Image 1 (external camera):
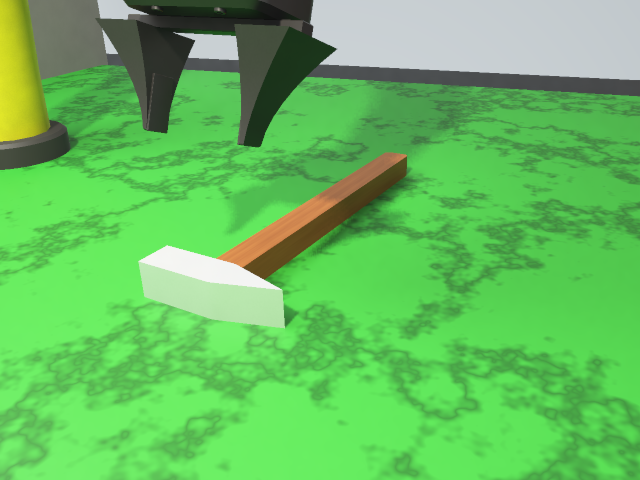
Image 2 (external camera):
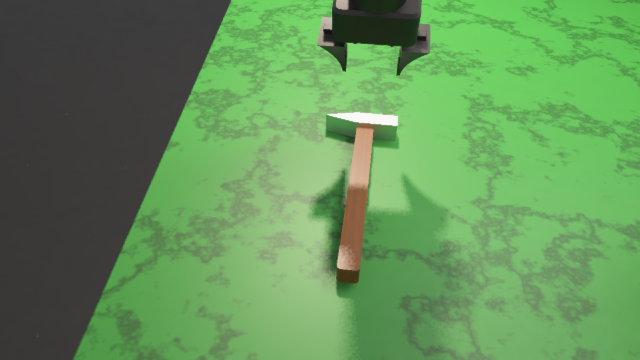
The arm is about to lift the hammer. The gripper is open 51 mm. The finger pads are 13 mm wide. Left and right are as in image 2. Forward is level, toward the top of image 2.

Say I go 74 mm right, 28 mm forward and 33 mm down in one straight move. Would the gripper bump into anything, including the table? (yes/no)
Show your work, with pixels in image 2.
Path of the gripper's tip: [371, 69] to [433, 86]
Height above the table: 82 mm to 49 mm
Nothing is in the way.
Answer: no
